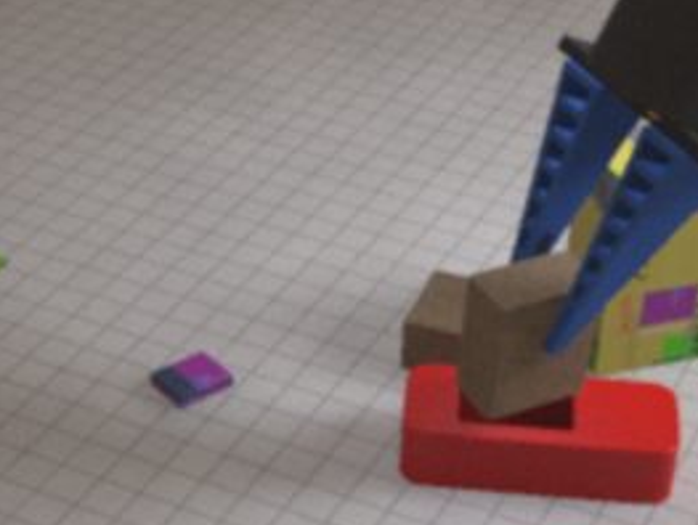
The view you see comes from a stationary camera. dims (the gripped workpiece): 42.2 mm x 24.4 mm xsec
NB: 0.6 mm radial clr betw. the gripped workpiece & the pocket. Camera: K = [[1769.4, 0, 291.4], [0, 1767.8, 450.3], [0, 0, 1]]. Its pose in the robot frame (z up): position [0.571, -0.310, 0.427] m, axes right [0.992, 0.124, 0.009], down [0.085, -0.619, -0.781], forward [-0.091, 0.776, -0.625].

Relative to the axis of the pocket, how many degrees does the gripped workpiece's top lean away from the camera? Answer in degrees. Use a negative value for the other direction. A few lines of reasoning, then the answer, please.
If it were straight, the gripped workpiece would be seen about 54° from end-on
It's seen about 52° from end-on
Its top leans 54 - 52 = 2° towards the camera, so its bottom points away from the camera
Final answer: -2
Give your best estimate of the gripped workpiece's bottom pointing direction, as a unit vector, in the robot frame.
[-0.04, 0.03, -1.00]
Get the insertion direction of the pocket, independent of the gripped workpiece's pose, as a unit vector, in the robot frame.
[0.00, 0.00, -1.00]
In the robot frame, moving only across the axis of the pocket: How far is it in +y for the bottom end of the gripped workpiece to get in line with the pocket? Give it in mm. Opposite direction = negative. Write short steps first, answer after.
Move right ≈ -0.1 mm, along [1.00, -0.04, 0.00]
Move away from the camera ≈ 0.4 mm, along [0.04, 1.00, 0.00]
y: -0.1 × -0.04 + 0.4 × 1.0 = 0.4 mm
Final answer: 0.4
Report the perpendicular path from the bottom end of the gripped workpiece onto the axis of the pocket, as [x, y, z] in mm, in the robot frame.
[-0.1, 0.4, 0.0]
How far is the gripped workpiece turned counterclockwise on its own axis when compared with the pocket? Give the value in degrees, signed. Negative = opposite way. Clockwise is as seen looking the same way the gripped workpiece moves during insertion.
34
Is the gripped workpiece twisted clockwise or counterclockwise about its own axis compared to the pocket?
counterclockwise
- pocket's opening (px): [516, 406]
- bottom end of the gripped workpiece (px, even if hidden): [518, 387]
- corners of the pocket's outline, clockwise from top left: [460, 381], [574, 390], [574, 431], [457, 422]
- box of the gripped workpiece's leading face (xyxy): [455, 356, 582, 420]
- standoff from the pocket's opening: 8.9 mm
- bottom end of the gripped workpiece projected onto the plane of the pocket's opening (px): [516, 406]
